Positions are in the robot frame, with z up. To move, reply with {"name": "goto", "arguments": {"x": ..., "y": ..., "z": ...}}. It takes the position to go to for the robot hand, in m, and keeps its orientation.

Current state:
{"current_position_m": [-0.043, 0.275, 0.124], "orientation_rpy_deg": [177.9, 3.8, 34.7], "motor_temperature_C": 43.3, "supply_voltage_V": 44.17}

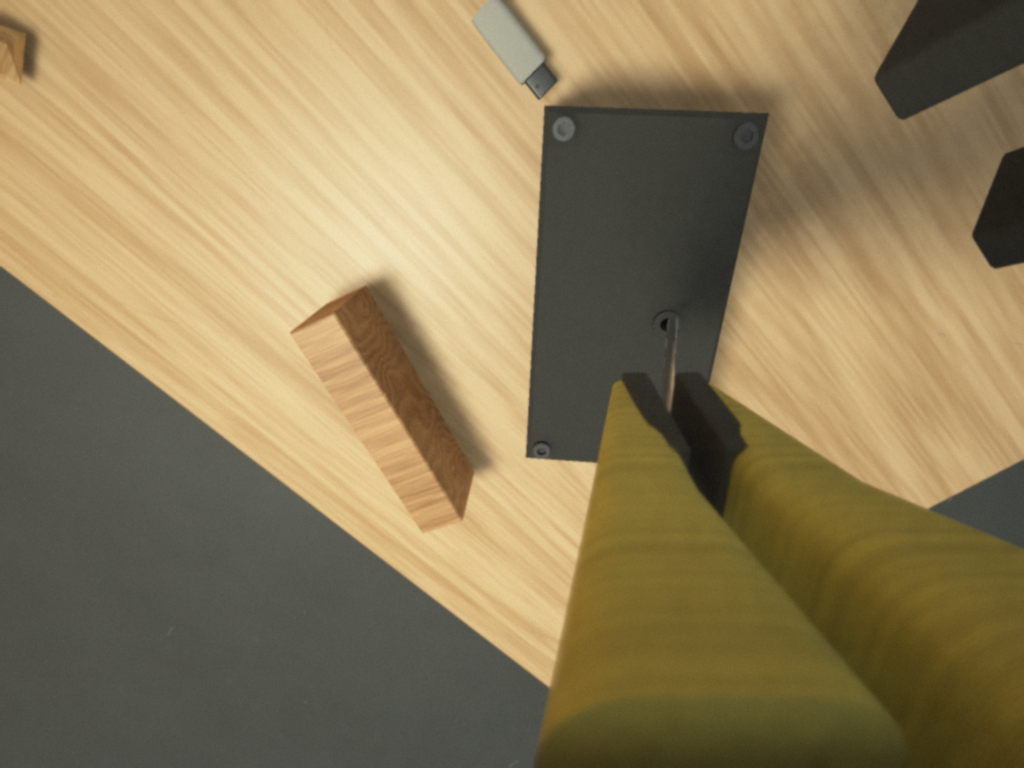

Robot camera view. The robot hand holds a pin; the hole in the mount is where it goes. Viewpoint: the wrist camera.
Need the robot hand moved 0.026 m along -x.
{"name": "goto", "arguments": {"x": -0.069, "y": 0.275, "z": 0.124}}
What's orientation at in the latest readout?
[177.9, 3.8, 34.7]
